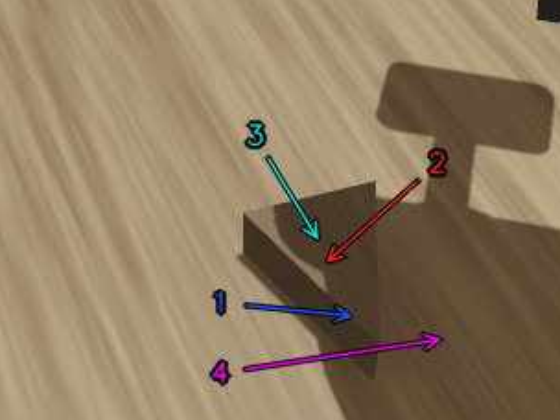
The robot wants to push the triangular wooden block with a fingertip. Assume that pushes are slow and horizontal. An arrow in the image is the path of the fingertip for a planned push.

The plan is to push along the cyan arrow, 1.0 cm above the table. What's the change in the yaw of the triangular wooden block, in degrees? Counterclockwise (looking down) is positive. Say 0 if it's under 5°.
0
